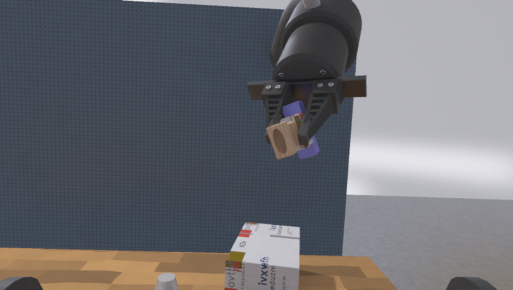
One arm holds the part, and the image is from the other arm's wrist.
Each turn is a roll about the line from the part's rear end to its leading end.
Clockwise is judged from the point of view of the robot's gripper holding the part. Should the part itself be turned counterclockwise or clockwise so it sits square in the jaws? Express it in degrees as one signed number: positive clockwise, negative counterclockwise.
-19
